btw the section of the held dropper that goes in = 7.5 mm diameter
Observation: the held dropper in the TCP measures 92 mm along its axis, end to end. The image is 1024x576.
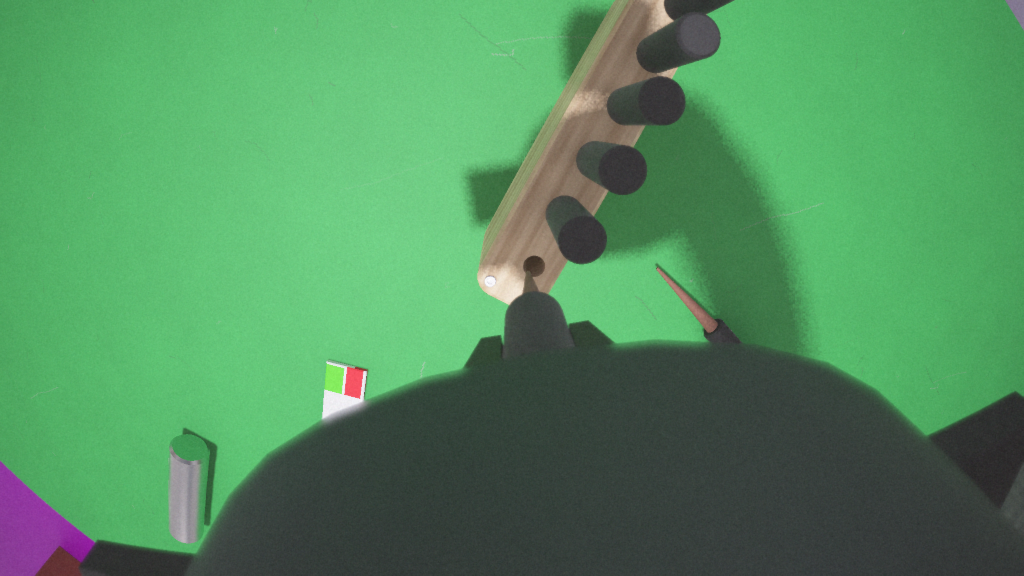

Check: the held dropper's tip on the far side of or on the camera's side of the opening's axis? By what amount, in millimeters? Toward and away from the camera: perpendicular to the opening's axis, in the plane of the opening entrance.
camera's side, 3.7 mm

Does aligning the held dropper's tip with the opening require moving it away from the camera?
yes

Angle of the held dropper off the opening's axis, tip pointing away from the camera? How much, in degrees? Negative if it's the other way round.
4

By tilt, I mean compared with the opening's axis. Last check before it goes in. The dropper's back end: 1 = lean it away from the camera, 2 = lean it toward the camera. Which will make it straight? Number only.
1

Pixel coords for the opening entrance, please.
(534, 266)

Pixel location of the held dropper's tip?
(528, 273)

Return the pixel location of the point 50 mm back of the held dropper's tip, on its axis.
(534, 320)

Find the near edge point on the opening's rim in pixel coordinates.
(532, 255)

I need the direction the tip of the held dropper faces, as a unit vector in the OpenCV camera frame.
[0.00, -0.22, 0.97]

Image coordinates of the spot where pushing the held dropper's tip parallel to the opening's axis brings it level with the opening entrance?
(525, 258)

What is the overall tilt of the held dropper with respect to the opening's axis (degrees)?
4°
